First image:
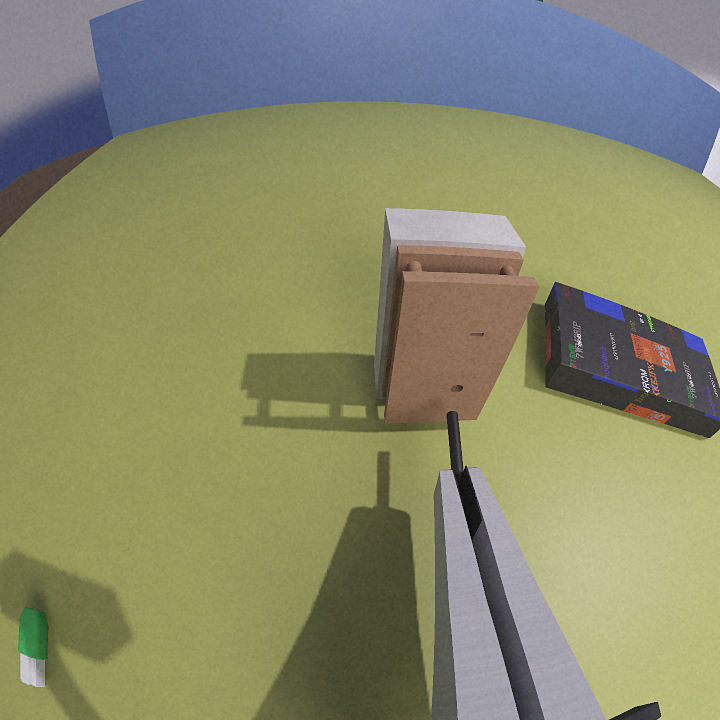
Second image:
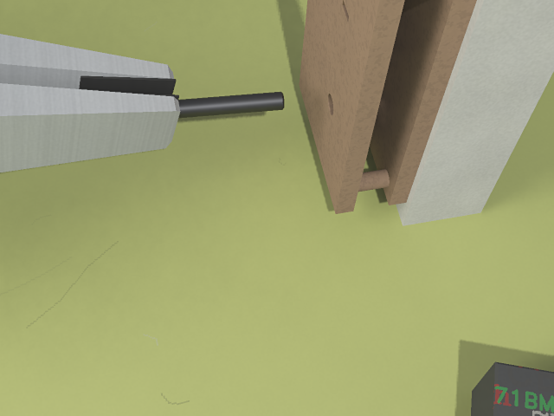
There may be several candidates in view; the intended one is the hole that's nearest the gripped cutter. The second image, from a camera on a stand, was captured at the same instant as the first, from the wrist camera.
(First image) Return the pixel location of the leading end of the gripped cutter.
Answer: [451, 413]
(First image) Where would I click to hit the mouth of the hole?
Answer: [456, 388]
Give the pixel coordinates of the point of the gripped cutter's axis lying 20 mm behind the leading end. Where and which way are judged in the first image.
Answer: [456, 458]
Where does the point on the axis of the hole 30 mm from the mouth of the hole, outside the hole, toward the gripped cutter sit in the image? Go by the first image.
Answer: [470, 453]
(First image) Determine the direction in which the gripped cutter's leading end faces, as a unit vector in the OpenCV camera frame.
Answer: [0.05, -0.77, 0.64]
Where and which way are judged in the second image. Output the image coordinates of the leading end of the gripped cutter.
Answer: [283, 100]
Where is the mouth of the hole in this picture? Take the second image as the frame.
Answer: [330, 104]
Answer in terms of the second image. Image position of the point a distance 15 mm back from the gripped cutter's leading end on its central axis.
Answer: [224, 105]
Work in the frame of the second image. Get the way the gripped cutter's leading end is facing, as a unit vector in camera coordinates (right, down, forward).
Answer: [0.99, -0.09, 0.10]
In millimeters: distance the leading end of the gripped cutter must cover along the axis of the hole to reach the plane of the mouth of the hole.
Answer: 11.3 mm
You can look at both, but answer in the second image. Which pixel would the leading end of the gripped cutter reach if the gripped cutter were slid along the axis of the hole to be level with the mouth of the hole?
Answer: [326, 94]
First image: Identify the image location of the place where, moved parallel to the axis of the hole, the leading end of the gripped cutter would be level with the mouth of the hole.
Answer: [447, 390]
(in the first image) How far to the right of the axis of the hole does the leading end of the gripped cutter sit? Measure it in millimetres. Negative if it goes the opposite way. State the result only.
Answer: -4.1
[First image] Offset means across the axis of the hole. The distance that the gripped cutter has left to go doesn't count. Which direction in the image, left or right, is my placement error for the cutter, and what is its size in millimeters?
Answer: Left, 4.1 mm
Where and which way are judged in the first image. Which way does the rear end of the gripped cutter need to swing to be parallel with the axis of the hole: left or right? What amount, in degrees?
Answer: Right, 4°
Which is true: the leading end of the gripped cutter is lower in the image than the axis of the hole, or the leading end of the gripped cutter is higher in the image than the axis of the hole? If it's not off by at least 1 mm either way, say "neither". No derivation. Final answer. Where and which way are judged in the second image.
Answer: Higher
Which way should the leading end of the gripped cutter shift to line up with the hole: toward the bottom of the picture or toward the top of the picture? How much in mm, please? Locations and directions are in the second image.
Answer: Down, 2.7 mm
